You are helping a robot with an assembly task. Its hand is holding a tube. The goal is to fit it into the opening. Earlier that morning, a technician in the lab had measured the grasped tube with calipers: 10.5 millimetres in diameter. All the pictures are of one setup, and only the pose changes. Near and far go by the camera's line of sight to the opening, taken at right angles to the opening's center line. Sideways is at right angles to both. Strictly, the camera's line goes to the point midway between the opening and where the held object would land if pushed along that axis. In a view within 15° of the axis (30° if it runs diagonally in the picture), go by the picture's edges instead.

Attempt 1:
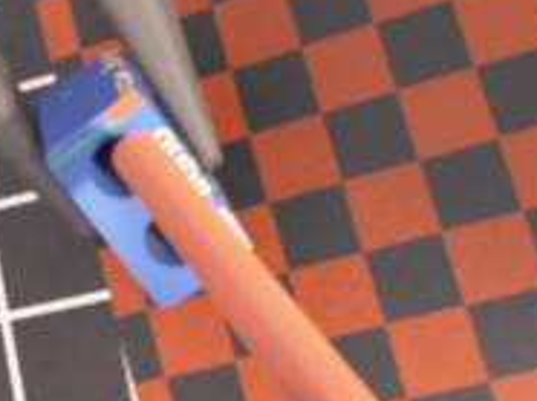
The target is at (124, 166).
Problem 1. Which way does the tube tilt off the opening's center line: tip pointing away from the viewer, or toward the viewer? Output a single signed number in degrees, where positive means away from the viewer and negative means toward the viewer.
-12
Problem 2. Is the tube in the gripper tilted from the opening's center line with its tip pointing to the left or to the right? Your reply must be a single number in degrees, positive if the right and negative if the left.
-10
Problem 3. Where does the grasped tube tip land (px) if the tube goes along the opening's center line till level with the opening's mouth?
(128, 133)

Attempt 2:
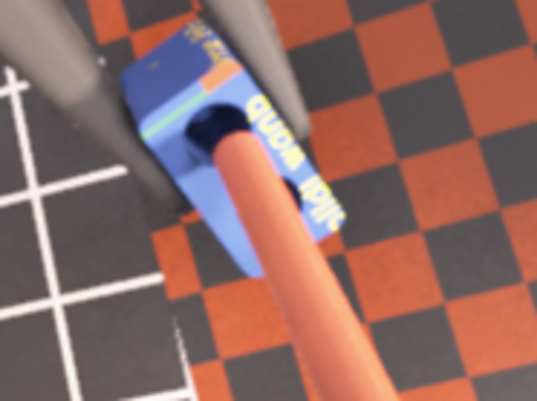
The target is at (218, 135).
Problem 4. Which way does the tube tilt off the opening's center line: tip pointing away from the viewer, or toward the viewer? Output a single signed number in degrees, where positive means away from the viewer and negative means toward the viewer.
-6
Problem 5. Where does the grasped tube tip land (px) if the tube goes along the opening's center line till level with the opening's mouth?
(226, 134)

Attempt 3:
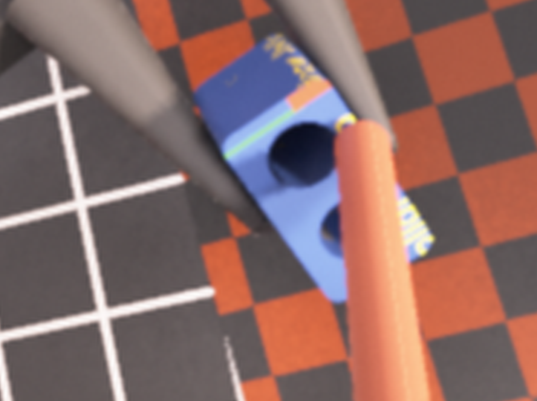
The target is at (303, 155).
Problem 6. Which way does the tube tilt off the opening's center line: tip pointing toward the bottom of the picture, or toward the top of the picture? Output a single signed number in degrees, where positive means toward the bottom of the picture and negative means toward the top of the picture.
-9
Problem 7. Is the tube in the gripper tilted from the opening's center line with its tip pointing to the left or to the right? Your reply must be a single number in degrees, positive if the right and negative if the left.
13
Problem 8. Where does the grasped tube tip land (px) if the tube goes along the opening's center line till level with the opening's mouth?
(354, 135)

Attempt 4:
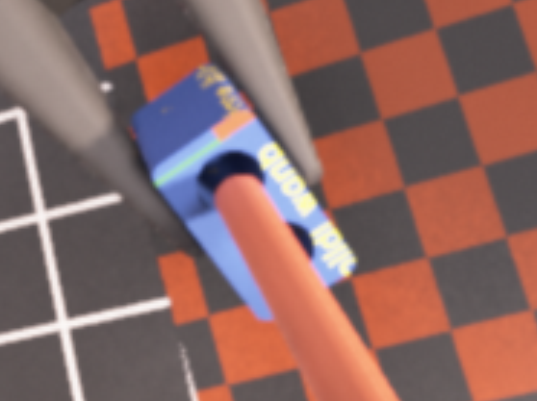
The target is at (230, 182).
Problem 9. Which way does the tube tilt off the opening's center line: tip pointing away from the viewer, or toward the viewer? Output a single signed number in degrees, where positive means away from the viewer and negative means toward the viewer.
0
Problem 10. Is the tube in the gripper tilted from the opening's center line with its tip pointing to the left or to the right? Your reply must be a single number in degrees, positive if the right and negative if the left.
0
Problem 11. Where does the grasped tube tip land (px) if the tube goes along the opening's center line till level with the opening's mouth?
(230, 182)

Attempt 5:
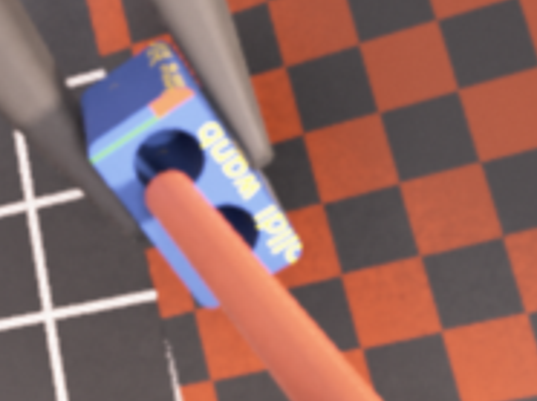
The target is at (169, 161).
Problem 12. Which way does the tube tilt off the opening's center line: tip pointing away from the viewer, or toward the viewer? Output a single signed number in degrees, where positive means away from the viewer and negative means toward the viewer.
-5
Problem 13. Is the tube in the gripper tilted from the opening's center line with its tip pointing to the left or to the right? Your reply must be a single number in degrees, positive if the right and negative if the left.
-11
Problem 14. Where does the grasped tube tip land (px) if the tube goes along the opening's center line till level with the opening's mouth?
(166, 187)

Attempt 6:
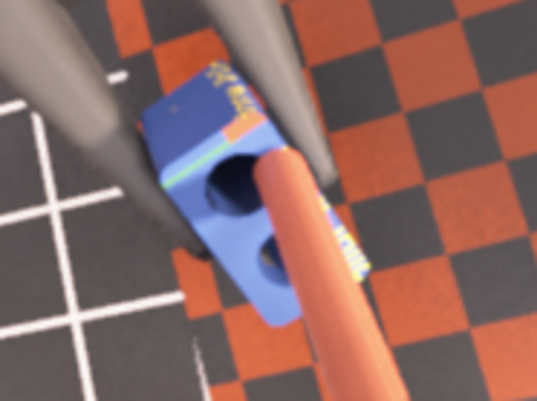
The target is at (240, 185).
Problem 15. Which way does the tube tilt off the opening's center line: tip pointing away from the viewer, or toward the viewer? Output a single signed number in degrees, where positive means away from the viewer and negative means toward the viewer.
-1
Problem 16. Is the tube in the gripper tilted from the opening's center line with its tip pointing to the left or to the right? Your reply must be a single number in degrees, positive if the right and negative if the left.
4
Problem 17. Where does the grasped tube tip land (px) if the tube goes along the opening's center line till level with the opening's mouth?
(277, 167)

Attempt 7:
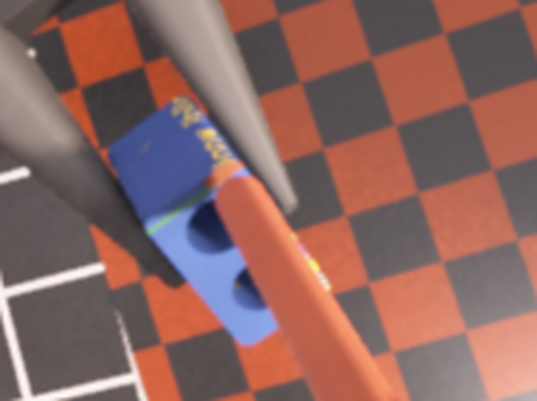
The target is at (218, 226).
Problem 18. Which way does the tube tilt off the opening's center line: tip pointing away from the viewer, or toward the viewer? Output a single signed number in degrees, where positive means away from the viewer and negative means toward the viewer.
9
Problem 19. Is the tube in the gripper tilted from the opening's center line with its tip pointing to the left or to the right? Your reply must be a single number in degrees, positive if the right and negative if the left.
3
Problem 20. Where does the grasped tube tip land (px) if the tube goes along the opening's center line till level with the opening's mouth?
(223, 175)
